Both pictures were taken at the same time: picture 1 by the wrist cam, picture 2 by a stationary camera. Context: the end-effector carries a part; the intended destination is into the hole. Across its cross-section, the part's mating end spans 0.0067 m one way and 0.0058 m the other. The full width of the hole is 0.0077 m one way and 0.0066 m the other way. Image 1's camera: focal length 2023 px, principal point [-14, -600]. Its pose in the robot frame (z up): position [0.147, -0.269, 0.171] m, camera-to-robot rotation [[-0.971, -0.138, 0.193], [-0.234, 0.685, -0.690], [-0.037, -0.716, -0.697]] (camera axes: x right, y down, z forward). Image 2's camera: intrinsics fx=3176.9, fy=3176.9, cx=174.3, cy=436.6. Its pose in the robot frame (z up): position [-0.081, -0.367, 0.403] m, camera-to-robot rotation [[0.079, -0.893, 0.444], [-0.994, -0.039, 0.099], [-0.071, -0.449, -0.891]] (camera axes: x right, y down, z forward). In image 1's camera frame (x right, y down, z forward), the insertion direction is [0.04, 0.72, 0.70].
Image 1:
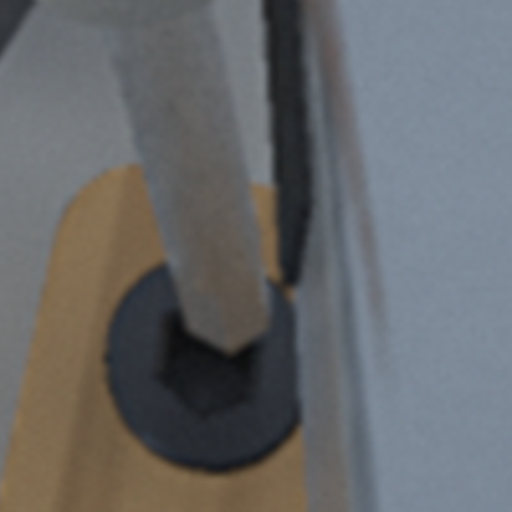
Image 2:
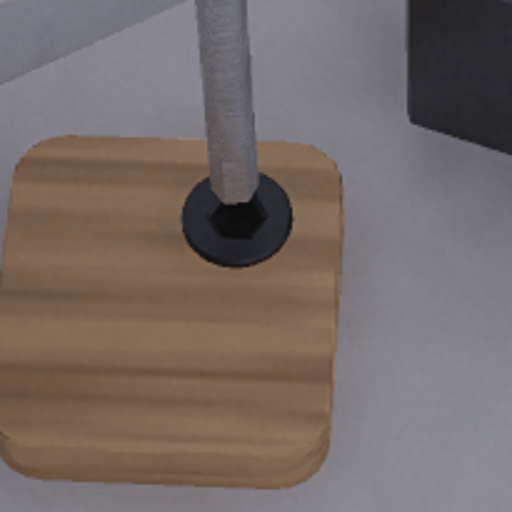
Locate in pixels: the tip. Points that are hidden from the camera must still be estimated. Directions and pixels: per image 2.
[235, 188]
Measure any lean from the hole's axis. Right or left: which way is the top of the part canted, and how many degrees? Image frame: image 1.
Left, 8.6 degrees
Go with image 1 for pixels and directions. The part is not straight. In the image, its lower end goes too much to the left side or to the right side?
right
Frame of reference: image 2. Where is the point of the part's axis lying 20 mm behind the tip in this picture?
[227, 93]
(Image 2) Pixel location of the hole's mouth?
[236, 214]
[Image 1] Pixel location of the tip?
[228, 307]
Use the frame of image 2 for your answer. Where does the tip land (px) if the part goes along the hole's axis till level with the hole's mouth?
[238, 221]
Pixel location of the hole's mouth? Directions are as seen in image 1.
[209, 355]
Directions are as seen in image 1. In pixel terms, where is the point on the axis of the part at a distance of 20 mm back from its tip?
[197, 178]
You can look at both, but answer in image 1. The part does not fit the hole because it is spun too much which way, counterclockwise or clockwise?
counterclockwise
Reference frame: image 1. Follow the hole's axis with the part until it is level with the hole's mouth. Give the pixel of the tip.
[223, 354]
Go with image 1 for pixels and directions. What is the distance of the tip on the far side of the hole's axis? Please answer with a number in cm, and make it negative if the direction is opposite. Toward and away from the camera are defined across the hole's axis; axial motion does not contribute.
0.0
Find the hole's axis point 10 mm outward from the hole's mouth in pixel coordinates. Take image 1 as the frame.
[214, 302]
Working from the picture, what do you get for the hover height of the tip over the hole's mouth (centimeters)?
0.9
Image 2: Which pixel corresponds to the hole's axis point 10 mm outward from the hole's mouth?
[232, 178]
